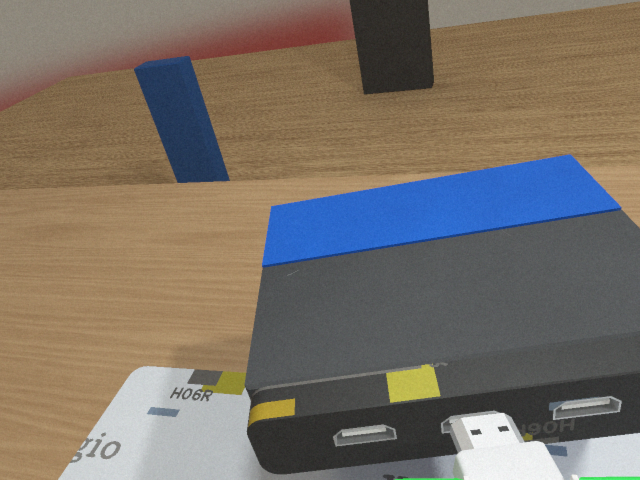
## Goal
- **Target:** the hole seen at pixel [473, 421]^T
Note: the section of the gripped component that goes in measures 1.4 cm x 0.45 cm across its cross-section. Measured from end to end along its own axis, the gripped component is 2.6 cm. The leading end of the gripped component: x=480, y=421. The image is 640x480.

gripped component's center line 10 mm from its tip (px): x=499, y=460
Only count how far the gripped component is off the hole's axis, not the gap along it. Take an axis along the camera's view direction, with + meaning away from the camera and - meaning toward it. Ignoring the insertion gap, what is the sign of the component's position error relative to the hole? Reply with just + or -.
-
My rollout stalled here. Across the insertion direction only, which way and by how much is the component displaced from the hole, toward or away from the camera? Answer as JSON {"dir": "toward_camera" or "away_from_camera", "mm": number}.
{"dir": "toward_camera", "mm": 9.7}
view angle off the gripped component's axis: 56 degrees
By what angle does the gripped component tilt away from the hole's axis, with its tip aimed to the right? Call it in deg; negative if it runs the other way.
-7
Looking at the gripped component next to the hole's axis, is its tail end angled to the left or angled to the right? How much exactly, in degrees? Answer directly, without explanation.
right, 7 degrees
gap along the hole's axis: 7.4 mm
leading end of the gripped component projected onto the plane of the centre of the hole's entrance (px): x=472, y=395
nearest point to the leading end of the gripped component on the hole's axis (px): x=480, y=447
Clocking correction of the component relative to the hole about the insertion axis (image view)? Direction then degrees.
CCW 10 deg
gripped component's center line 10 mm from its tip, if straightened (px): x=492, y=461
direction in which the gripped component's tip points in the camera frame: [-0.13, -0.53, 0.84]
